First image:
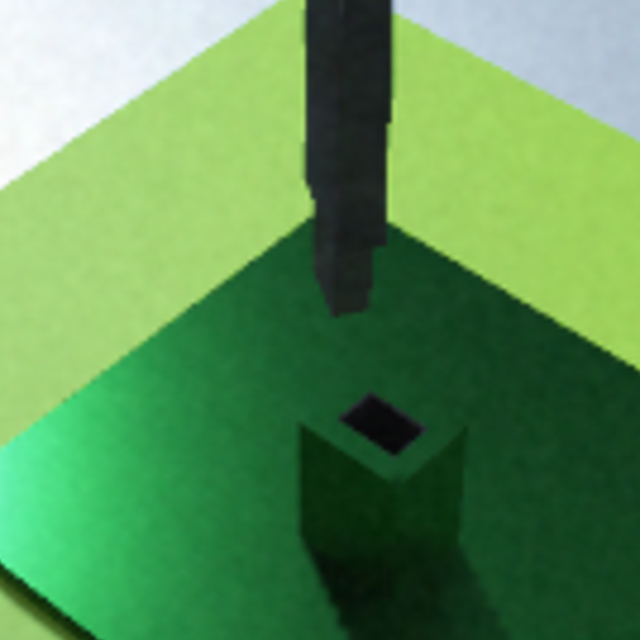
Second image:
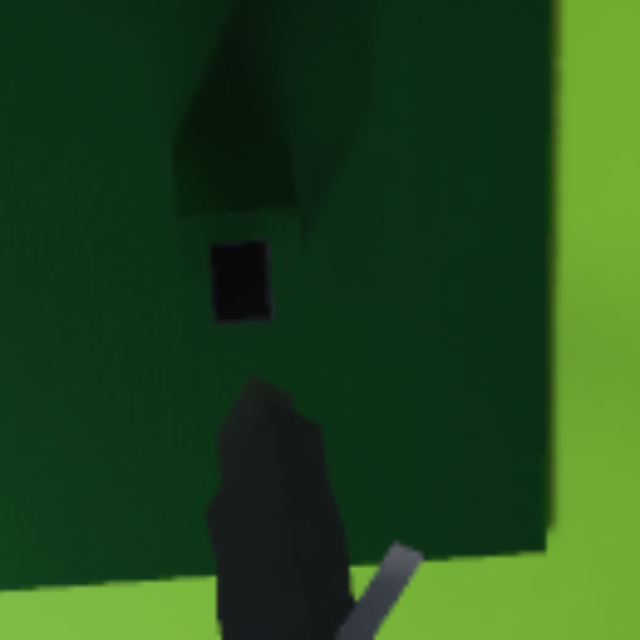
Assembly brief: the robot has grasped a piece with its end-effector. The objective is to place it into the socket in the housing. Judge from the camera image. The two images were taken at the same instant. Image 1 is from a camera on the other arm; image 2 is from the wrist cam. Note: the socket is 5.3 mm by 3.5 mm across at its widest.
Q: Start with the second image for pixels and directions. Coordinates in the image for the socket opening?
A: (241, 282)
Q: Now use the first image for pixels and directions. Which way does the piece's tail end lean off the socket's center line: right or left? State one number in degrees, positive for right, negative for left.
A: 1
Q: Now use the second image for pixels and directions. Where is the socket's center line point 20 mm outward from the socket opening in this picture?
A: (254, 416)
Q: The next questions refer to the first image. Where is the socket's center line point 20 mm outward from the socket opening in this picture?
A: (388, 227)
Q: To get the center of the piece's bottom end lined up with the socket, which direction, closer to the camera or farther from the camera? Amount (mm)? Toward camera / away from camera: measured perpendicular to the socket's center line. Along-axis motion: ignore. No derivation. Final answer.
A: closer, 3 mm
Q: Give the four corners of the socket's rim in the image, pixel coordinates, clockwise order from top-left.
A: (339, 419), (370, 393), (425, 428), (394, 455)
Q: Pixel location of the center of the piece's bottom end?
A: (341, 292)
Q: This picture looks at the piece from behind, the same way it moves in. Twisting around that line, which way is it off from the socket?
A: Clockwise.
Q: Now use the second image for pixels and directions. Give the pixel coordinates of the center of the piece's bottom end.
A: (253, 413)
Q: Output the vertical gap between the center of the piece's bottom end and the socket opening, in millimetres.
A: 11 mm
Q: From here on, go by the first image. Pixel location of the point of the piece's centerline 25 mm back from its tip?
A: (348, 25)
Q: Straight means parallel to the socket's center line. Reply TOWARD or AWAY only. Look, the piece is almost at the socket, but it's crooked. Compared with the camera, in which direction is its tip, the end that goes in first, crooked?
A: AWAY
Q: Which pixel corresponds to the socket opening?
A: (382, 423)
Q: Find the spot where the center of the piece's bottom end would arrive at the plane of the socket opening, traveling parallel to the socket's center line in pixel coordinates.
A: (340, 397)
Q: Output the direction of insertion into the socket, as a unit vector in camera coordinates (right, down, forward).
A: [0.04, 0.70, 0.71]
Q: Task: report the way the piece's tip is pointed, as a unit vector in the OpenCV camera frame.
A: [0.04, 0.67, 0.74]
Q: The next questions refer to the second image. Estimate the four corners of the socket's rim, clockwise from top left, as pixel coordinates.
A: (211, 246), (266, 241), (270, 318), (216, 322)
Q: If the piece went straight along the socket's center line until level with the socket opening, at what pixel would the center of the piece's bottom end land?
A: (245, 340)
